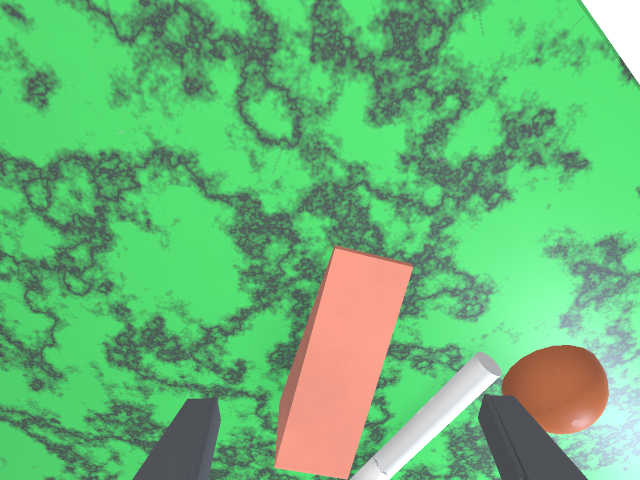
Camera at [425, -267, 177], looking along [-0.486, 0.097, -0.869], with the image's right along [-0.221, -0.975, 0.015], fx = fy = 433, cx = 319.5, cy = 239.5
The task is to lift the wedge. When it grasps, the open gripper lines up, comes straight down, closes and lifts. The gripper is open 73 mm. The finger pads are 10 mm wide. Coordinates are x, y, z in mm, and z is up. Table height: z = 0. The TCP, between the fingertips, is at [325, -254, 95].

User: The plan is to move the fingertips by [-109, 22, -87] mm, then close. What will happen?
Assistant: It's held firmly, and lifts cleanly.
